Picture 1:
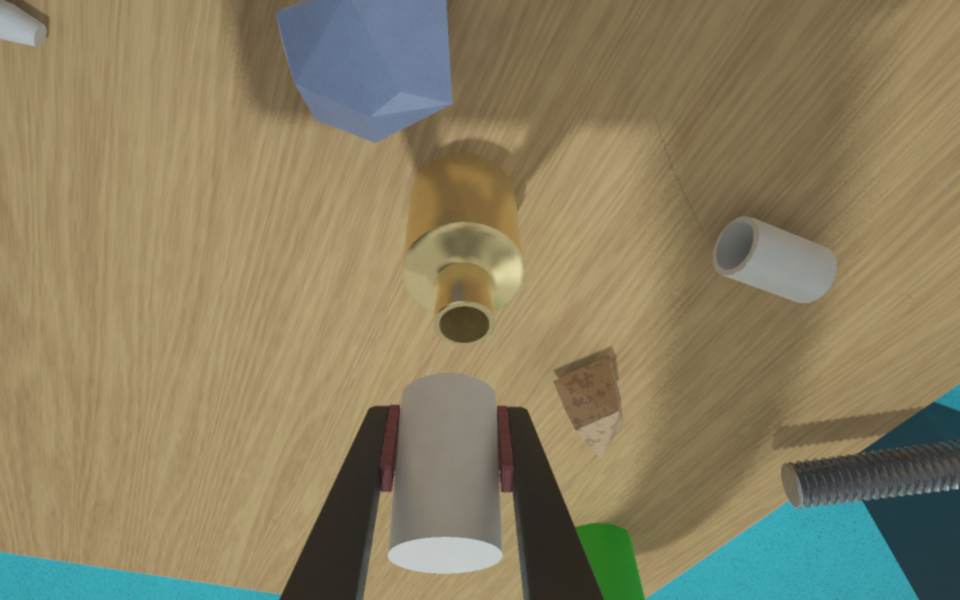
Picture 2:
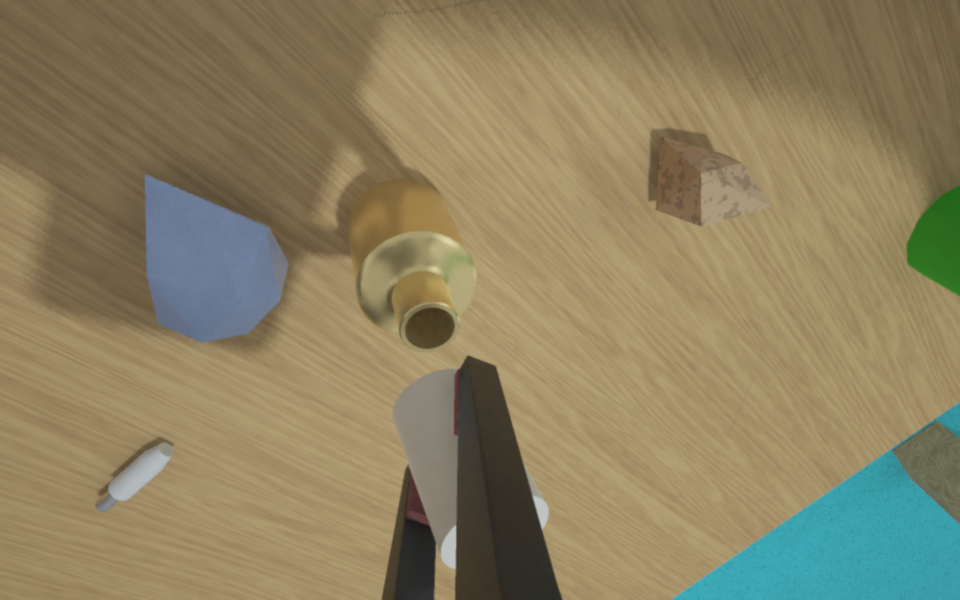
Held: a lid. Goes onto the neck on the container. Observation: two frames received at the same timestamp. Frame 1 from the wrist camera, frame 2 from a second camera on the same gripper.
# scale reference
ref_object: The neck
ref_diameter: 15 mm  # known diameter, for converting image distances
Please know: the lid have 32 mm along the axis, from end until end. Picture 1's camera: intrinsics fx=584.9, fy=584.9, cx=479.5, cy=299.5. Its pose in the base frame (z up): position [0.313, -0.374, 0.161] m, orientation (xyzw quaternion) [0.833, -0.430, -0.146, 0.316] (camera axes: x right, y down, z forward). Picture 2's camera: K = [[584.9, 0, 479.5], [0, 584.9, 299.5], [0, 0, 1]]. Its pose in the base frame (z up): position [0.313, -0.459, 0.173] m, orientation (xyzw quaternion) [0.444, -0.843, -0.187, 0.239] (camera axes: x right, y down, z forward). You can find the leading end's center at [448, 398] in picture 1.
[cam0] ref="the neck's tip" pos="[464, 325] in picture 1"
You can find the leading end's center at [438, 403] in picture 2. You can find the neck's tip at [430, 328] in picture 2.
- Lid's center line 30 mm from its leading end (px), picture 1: [445, 545]
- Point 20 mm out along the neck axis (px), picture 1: [465, 388]
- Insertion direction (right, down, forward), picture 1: [-0.03, -0.65, 0.76]
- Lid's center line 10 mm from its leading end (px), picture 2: [453, 438]
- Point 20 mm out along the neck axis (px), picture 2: [445, 381]
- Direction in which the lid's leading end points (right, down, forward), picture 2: [-0.36, -0.57, 0.74]
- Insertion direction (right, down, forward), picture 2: [-0.24, -0.53, 0.82]
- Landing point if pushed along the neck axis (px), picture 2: [421, 338]
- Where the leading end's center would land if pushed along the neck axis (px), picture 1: [450, 322]
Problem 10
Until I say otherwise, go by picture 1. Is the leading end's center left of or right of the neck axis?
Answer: Left
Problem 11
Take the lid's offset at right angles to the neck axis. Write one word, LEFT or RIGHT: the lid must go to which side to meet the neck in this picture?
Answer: RIGHT
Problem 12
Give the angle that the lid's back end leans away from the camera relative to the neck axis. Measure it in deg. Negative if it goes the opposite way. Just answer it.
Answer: 9
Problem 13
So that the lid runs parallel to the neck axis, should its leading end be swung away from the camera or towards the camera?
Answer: Away
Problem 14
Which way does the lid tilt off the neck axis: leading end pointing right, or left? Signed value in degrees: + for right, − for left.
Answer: 1
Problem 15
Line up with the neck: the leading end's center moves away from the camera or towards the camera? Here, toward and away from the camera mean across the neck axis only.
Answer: Away
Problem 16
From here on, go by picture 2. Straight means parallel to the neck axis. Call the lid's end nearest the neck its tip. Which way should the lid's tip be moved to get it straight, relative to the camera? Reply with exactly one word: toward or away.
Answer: away
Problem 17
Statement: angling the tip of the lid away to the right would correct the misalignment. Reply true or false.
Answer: true
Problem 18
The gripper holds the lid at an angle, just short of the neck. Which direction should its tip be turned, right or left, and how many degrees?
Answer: Right, 7 degrees
